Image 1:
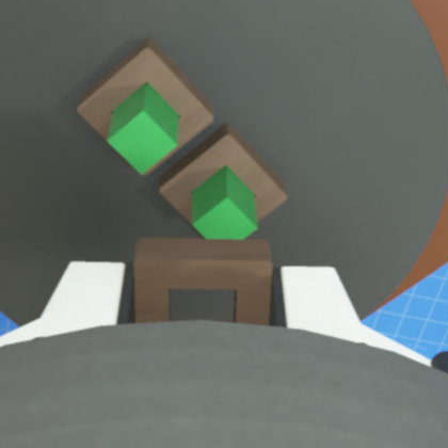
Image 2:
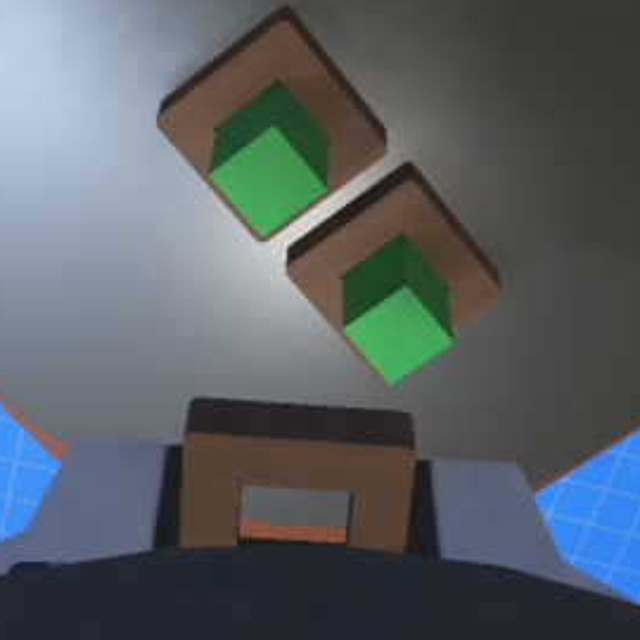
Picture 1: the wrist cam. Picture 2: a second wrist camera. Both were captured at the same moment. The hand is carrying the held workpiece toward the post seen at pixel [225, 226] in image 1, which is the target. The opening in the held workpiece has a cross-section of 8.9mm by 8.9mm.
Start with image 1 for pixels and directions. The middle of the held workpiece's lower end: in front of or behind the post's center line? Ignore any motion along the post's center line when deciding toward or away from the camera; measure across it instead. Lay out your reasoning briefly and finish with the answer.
Image 1: leading end at [202, 293], post at [225, 226]
Image 2: leading end at [295, 495], post at [267, 182]
Let g be the gap along the axis, d the offset away from image 1's camera, and s the offset to the right in image 1
s ≈ -3.8 mm
In image 1 it looks 9.1 mm out along the axis: 0.49 g + 0.87 d + 0.02 s = 9.1
In image 2 it looks 24.8 mm out along the axis: 0.38 g - 0.92 d + 0.08 s = 24.8
Solving: g = 38.8 mm, d = -11.3 mm
=> in front
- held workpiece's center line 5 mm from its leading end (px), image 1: [202, 313]
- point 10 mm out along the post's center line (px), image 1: [226, 255]
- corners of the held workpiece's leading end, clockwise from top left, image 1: [136, 236], [270, 238], [263, 345], [139, 344]
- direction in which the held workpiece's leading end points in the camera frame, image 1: [-0.05, -0.56, 0.83]
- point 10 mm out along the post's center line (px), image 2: [263, 224]
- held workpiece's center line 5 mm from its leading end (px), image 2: [293, 530]
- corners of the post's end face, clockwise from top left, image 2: [207, 175], [273, 125], [327, 189], [262, 237]
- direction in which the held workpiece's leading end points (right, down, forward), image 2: [-0.02, -0.56, 0.83]
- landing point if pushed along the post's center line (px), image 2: [304, 287]
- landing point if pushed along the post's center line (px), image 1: [201, 170]
